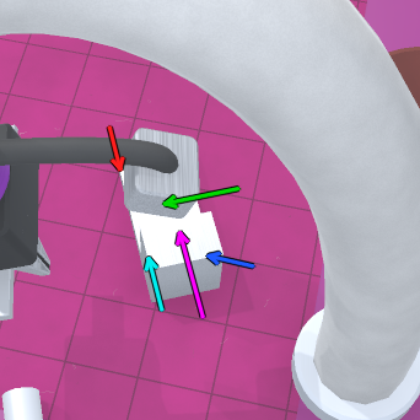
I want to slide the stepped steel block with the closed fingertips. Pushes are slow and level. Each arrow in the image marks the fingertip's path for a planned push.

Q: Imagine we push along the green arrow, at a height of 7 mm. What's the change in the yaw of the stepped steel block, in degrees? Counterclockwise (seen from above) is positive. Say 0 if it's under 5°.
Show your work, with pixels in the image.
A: The push goes from (238, 188) to (165, 203).
In the image, it goes mostly left.
The center of mass is at (173, 237). Projected to the push's height, it's at (173, 246).
The push's line passes above the center of mass.
Pushing left, above the center of mass, turns it counterclockwise.
Answer: 26
